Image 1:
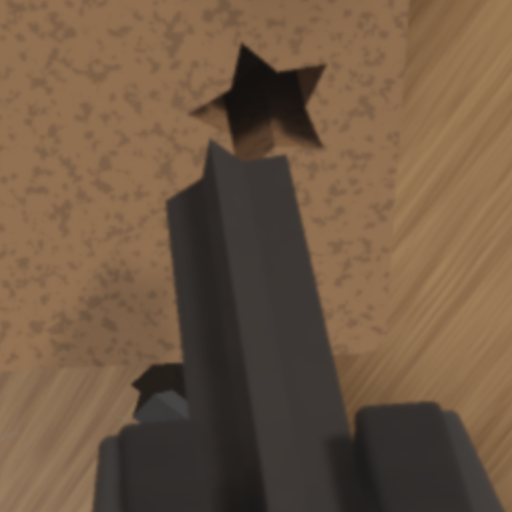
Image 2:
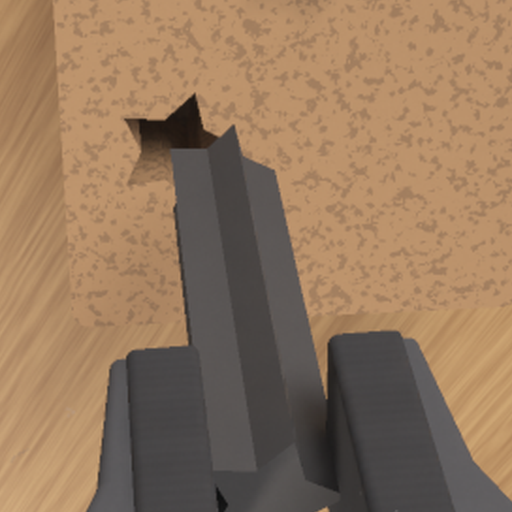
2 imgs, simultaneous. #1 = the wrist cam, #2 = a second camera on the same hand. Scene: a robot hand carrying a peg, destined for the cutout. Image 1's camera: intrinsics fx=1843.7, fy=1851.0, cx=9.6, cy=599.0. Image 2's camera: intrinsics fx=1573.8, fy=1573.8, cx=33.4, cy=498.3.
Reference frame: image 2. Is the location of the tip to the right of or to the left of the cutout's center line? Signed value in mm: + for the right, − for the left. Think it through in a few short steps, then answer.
Tip at [217, 174], cutout at [175, 149]
Gap along the axis ≈ 17.0 mm
Pushed straight in, it lands at [209, 126]
Its miss has a component of 37.0 px to the right
Scale that way ≈ 6.13 px/mm
Offset = 37.0 / 6.13 = 6.0 mm
Answer: 6.0

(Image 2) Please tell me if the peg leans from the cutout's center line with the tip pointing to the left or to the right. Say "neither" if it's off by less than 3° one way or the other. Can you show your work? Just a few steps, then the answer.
Tip at [217, 174]
50 mm back along its center line: [246, 354]
If it were straight, that would be at [246, 354]
The difference has a component of 0.0 px to the left
At about 7.73 px/mm, that's 0.0 / 7.73 = 0.0 mm
Its back end leans asin(0.0 / 50) = 0° that way
Answer: neither

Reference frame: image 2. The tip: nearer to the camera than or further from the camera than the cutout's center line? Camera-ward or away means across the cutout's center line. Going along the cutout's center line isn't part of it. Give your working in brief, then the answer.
Image 2: tip at [217, 174], cutout at [175, 149]
Image 1: tip at [232, 195], cutout at [263, 110]
Let g be the gap along the axis, d the offset away from image 2's camera, and s the offset to the right in image 2
s ≈ 6.0 mm
In image 2 it looks 4.7 mm out along the axis: 0.45 g + 0.89 d - 0.02 s = 4.7
In image 1 it looks 9.5 mm out along the axis: 0.42 g - 0.9 d - 0.08 s = 9.5
Solving: g = 17.0 mm, d = -3.2 mm
Answer: nearer

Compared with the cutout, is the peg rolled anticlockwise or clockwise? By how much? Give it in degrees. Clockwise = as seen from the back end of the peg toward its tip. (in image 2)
2° anticlockwise

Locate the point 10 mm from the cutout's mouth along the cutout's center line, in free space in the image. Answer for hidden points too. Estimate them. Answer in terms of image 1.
[270, 142]

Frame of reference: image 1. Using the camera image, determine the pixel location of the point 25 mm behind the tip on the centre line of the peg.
[248, 290]

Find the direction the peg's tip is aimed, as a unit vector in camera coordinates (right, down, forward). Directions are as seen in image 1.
[0.01, -0.63, 0.78]

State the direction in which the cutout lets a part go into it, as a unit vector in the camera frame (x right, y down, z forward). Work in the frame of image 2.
[0.01, -0.63, 0.78]

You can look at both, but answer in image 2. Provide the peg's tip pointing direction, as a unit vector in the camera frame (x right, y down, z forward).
[0.01, -0.63, 0.78]

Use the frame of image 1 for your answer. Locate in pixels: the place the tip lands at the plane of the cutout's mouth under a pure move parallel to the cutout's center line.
[222, 138]

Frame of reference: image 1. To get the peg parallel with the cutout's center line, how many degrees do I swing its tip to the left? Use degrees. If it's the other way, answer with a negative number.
0
